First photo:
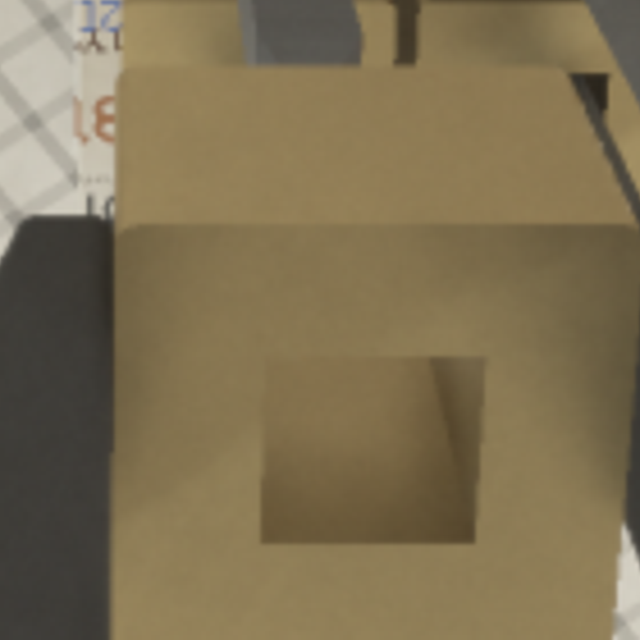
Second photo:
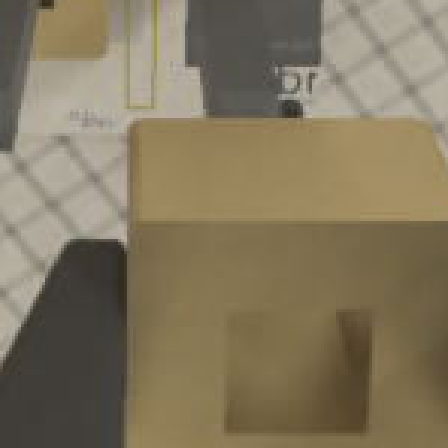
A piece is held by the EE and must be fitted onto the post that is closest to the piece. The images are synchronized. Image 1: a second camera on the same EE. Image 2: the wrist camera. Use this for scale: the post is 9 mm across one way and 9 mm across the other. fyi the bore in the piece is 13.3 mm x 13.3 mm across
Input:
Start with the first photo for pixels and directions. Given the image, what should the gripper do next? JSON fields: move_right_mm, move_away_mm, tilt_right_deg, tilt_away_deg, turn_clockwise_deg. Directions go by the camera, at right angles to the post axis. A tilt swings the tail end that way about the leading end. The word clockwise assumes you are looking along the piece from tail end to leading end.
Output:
{"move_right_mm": 0.6, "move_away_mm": 0.9, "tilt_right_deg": 0, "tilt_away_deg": 0, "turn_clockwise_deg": 0}
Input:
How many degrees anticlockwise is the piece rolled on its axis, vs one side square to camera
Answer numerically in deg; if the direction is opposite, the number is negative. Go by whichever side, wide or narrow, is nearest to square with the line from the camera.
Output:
-11
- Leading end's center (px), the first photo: [336, 263]
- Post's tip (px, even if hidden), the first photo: [310, 93]
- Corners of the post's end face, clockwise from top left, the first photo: [280, 65], [343, 65], [341, 121], [278, 121]
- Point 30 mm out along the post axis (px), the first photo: [358, 331]
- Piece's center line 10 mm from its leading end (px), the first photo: [354, 360]
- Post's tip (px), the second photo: [246, 128]
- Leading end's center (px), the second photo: [274, 250]
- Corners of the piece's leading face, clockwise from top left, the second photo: [127, 116], [431, 116], [413, 376], [126, 377]
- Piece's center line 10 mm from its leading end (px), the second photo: [286, 313]
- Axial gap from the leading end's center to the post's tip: 24 mm
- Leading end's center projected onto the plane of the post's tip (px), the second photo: [252, 133]
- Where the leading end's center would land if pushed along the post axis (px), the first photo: [301, 85]
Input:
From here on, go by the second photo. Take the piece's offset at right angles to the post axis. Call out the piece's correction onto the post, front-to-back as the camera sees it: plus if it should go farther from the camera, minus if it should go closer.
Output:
-1 mm
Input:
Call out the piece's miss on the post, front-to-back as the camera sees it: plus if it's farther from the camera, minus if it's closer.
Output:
+1 mm
